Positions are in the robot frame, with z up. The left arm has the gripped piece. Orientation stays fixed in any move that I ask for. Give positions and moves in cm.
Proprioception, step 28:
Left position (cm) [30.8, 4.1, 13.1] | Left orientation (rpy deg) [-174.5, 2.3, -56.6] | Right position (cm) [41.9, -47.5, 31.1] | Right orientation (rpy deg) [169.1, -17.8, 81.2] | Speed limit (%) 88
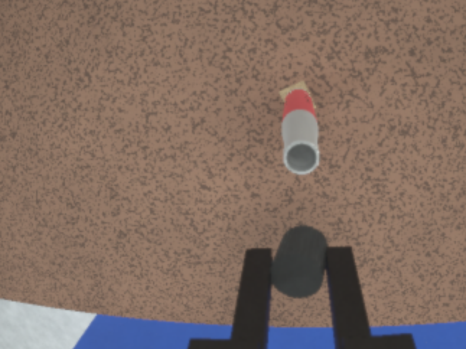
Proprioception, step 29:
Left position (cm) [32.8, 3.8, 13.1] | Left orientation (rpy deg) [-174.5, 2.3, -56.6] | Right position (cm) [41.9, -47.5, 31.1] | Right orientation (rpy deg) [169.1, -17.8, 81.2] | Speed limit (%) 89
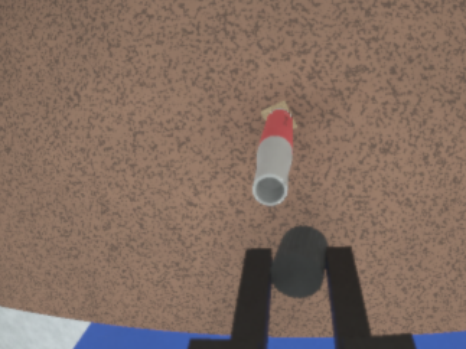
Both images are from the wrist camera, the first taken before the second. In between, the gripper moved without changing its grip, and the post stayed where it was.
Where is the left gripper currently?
[32.8, 3.8, 13.1]
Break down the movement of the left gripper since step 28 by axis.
[2.0, -0.3, 0.0]
